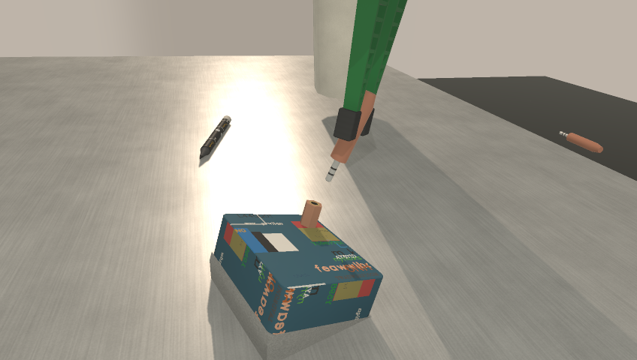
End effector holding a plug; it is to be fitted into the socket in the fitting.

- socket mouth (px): (314, 203)
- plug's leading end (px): (327, 180)
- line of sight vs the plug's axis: 71°
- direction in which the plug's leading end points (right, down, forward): [-0.41, 0.85, 0.34]
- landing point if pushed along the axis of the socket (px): (320, 202)
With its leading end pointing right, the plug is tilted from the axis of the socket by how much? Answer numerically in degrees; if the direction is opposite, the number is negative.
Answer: -8
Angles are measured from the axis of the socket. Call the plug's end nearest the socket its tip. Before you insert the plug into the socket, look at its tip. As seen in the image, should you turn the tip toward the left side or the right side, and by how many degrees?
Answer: The right side, 8 degrees
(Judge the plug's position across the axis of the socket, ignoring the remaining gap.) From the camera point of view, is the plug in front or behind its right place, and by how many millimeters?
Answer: Behind, 4.8 mm
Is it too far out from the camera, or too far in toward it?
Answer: Too far out from the camera, 4.8 mm.
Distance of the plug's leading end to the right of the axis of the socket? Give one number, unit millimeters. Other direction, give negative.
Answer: 3.4
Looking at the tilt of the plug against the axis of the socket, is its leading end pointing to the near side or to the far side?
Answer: far side
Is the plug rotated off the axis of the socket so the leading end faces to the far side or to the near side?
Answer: far side
